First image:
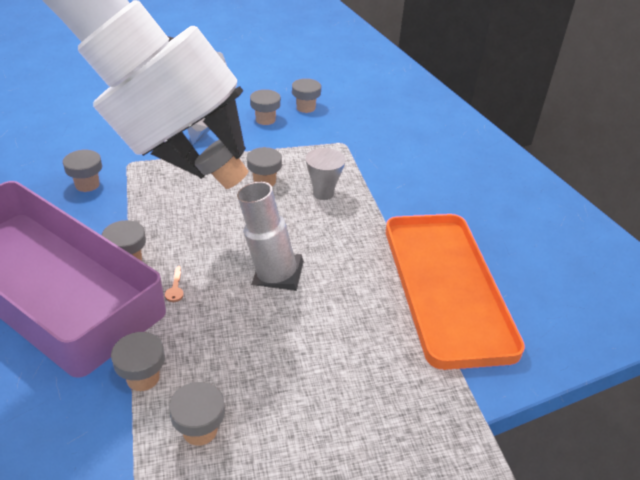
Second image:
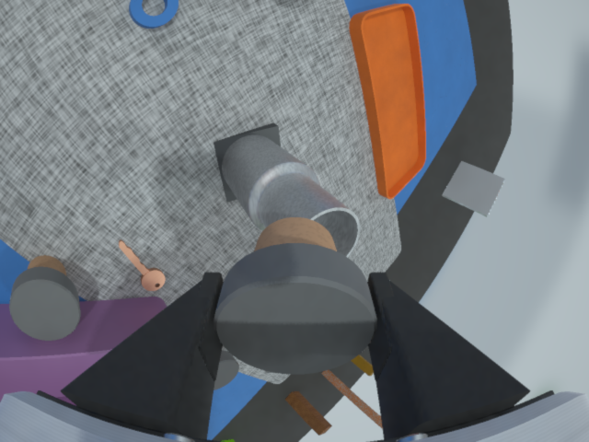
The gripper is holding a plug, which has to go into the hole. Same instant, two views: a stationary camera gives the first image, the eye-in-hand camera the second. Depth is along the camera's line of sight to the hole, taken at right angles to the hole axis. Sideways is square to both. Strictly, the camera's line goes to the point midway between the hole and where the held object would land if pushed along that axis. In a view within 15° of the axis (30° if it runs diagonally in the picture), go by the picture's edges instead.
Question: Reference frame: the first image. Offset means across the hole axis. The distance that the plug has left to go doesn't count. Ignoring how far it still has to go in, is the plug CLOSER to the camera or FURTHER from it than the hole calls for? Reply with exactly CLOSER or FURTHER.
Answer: FURTHER
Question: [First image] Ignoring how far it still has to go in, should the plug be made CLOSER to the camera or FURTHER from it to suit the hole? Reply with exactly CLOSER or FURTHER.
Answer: CLOSER
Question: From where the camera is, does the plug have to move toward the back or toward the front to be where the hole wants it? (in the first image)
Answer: front
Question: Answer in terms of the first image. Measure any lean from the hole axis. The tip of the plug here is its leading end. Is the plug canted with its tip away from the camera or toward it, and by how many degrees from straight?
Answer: Tip toward the camera, 14°
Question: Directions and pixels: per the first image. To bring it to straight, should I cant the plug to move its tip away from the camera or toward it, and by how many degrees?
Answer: Tip away from the camera, 14°
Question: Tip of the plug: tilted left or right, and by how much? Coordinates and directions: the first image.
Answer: Right by 22°
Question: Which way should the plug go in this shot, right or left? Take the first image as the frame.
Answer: It should go right.
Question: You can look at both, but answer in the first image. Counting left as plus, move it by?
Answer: -13.4 mm
